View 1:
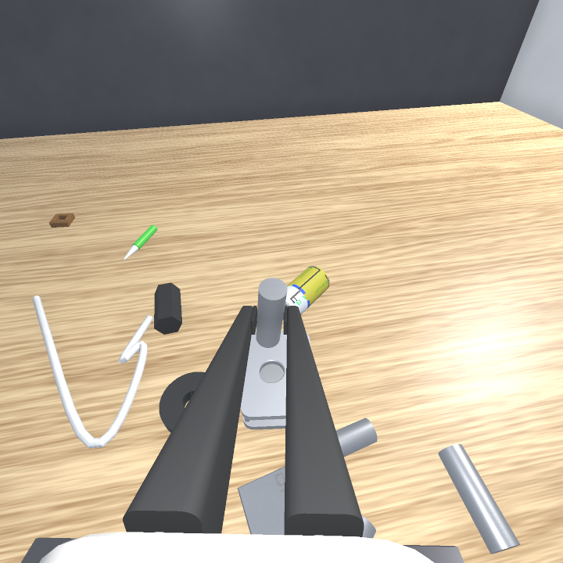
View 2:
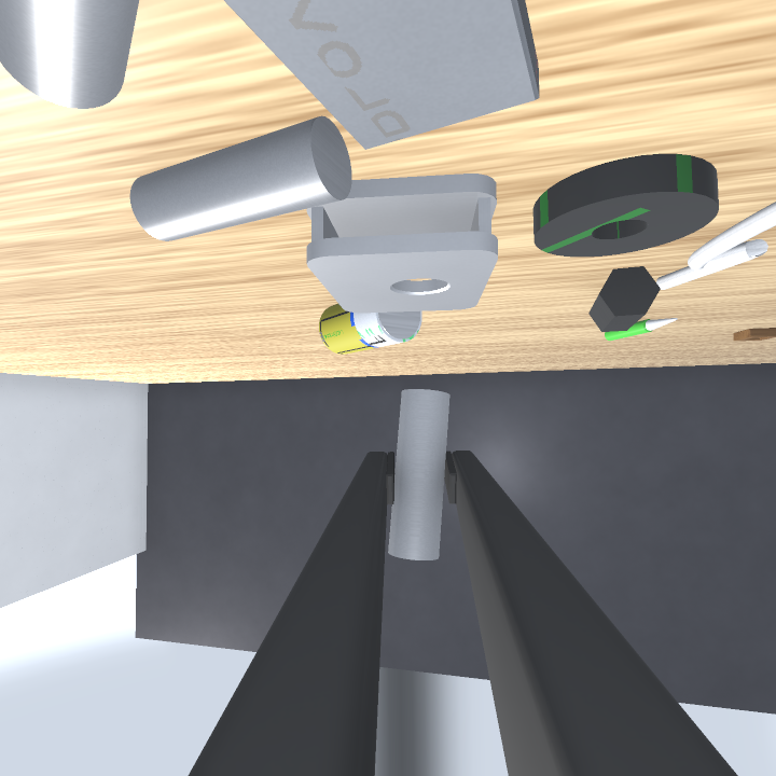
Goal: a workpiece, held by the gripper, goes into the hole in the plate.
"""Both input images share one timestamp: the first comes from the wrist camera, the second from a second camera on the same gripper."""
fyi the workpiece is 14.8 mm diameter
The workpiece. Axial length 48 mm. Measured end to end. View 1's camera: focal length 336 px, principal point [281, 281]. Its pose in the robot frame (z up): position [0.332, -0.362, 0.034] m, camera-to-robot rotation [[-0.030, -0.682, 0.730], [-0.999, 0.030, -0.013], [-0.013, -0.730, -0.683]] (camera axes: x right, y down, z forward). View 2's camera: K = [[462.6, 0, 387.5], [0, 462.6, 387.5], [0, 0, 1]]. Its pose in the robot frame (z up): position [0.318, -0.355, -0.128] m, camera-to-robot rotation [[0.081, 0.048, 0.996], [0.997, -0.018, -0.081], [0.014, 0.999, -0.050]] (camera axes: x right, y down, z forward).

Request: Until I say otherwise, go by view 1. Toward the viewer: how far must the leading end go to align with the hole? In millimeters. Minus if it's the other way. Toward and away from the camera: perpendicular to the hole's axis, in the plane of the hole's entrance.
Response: 4

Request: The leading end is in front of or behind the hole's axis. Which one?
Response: Behind

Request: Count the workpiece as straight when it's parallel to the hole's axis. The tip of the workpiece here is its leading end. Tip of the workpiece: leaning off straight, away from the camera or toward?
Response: Away

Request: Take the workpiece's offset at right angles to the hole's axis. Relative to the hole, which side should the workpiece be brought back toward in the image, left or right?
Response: Right

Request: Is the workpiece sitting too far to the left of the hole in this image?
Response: Yes

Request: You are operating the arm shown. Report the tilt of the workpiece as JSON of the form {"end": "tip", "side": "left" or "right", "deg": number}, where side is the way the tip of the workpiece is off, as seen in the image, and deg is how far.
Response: {"end": "tip", "side": "left", "deg": 5}

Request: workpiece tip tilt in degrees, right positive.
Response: -5
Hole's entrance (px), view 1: [271, 371]
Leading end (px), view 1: [268, 337]
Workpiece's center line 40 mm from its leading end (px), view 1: [272, 298]
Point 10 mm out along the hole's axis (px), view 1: [271, 362]
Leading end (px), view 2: [425, 393]
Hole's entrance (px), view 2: [419, 287]
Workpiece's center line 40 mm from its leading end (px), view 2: [415, 527]
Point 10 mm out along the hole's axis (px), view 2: [420, 319]
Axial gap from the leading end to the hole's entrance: 32 mm
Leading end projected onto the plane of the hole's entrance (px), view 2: [423, 290]
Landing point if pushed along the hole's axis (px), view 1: [269, 366]
